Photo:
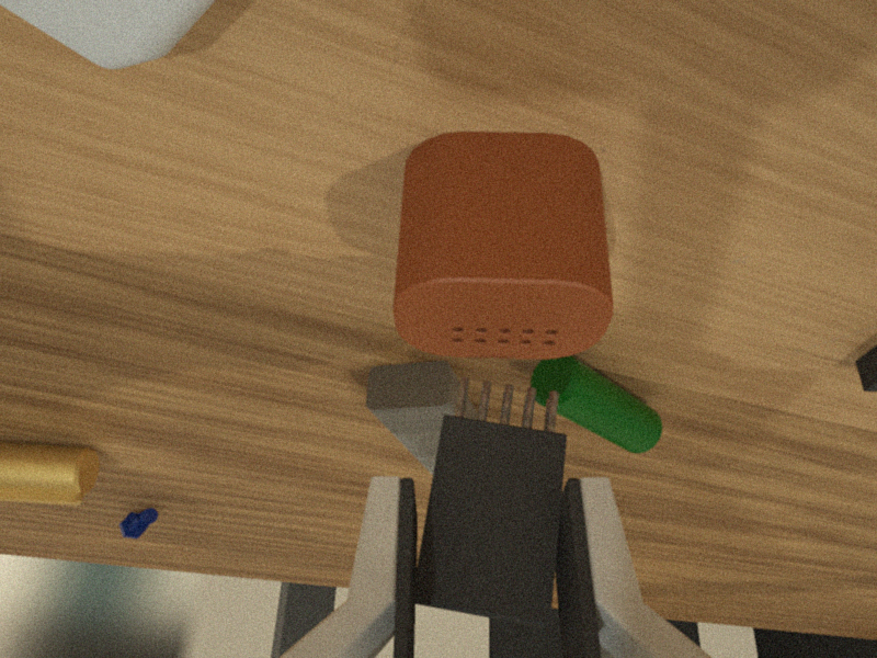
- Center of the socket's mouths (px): [503, 337]
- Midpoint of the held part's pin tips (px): [508, 389]
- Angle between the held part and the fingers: 13 degrees
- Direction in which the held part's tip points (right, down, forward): [0.17, -0.89, 0.43]
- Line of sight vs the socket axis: 63 degrees
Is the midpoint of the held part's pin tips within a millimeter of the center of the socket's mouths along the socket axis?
No
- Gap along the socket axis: 5.4 mm
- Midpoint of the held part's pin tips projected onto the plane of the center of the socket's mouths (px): [508, 358]
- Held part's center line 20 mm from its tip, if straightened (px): [509, 517]
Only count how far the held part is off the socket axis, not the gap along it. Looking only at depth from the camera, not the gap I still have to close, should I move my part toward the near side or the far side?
Toward the near side.
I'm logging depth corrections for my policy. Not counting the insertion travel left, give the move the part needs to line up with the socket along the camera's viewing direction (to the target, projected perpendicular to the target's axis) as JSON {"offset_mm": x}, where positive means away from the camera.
{"offset_mm": -7.7}
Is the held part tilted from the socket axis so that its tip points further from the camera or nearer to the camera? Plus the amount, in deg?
1 degree nearer
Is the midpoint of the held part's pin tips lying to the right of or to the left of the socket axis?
Right
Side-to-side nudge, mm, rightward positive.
-0.7 mm
